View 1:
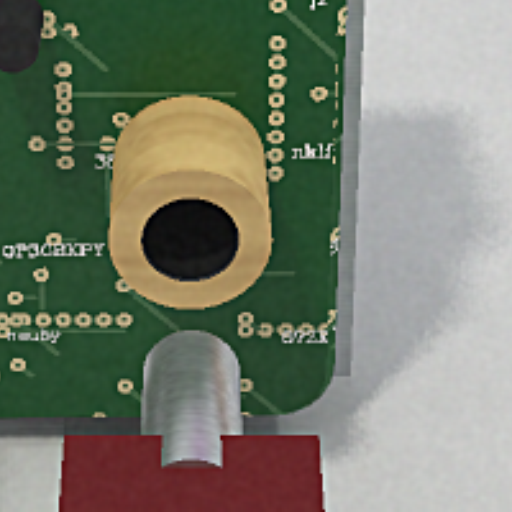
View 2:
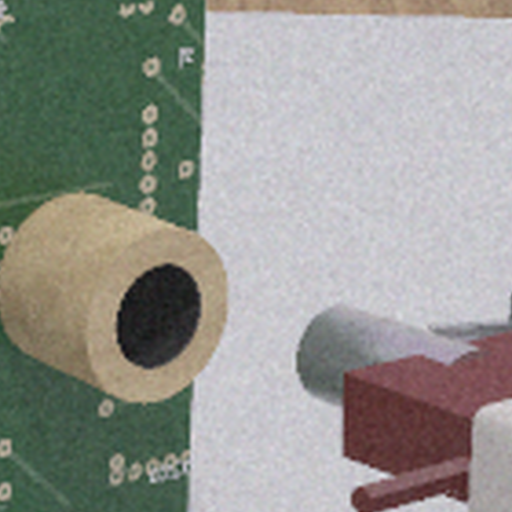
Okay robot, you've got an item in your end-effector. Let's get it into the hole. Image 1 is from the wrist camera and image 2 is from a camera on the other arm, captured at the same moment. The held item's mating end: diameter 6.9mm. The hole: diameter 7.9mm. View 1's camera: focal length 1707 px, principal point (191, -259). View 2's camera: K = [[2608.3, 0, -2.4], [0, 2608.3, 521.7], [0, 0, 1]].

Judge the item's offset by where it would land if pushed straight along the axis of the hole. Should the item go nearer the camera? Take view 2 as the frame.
No
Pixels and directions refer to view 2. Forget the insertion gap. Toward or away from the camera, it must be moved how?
Away from the camera
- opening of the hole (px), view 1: (190, 240)
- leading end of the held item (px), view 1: (191, 369)
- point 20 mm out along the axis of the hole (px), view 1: (193, 406)
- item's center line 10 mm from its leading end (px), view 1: (191, 465)
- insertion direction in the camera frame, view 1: [-0.01, -0.33, 0.95]
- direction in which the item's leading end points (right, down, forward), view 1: [0.00, -0.29, 0.96]
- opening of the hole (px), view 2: (159, 316)
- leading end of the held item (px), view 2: (332, 351)
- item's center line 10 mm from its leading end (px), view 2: (431, 387)
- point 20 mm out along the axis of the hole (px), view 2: (335, 392)
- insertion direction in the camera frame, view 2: [-0.57, -0.32, 0.75]
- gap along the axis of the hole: 20 mm
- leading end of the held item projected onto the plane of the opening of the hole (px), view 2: (159, 280)
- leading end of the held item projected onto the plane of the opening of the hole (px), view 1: (188, 211)
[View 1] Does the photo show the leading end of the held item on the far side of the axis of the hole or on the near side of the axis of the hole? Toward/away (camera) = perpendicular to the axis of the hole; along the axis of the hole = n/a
near side
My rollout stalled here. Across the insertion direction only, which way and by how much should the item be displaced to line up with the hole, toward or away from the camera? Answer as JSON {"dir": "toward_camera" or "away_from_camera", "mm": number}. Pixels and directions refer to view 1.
{"dir": "away_from_camera", "mm": 3}
